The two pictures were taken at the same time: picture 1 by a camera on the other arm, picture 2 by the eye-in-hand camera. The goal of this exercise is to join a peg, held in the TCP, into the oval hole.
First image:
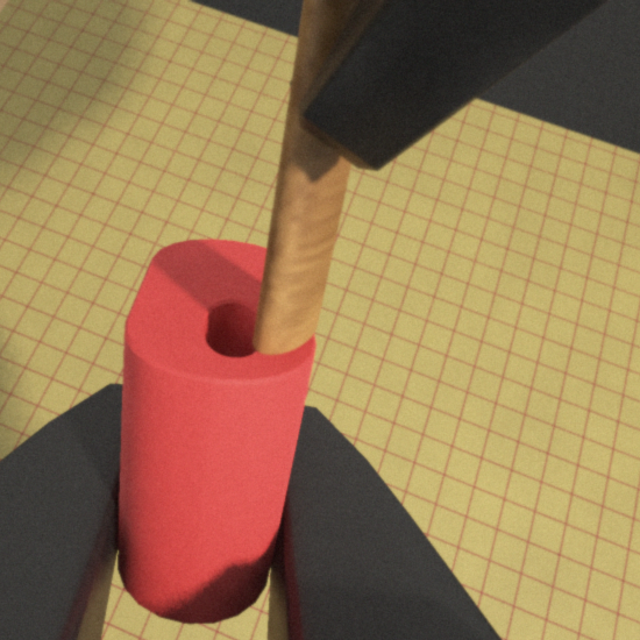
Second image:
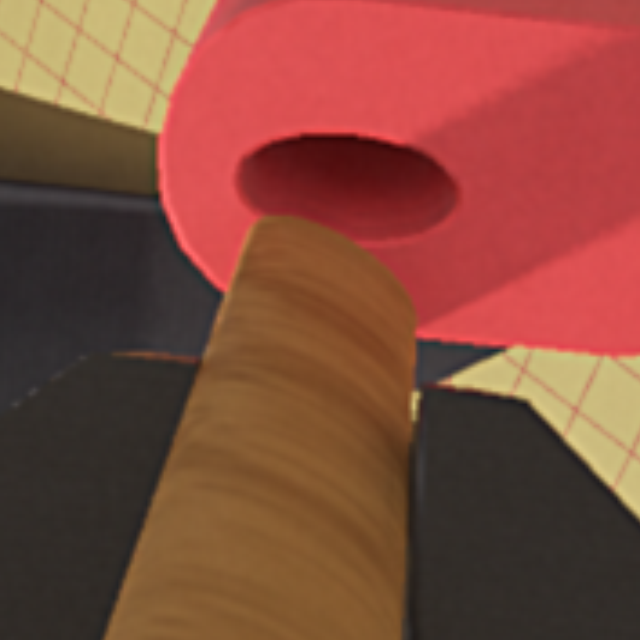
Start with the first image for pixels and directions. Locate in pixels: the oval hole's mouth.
(234, 326)

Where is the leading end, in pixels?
(286, 330)

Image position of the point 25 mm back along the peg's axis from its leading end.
(342, 20)

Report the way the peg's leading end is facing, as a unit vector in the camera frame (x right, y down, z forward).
[-0.11, 0.85, 0.52]

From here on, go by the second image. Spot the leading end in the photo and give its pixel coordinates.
(332, 279)

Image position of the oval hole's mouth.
(348, 188)

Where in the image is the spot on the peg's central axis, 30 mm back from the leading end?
(282, 544)

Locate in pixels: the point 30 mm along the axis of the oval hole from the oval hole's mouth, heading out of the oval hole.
(329, 421)

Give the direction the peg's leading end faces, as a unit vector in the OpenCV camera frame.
[0.01, -0.29, 0.96]

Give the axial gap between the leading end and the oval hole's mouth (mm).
0 mm

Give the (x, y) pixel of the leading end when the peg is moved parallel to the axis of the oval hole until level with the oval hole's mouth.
(332, 277)

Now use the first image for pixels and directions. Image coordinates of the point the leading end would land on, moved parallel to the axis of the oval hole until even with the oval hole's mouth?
(286, 333)

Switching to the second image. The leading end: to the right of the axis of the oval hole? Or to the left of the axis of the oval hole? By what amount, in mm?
0 mm

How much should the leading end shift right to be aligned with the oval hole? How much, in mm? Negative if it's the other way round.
0

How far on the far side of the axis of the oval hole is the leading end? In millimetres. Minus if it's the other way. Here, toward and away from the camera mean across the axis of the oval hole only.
5

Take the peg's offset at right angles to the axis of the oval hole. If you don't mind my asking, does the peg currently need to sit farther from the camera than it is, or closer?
closer

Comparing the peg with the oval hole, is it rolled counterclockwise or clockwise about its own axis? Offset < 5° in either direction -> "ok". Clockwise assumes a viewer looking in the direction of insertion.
Clockwise

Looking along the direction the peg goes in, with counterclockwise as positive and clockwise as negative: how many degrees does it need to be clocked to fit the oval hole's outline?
28.1°

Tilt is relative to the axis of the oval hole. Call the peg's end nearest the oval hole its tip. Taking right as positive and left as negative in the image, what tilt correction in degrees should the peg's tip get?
-1.7°

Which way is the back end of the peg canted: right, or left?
It's canted left.

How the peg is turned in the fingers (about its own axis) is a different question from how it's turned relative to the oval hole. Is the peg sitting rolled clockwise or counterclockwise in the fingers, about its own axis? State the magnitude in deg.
Clockwise, 28.1°
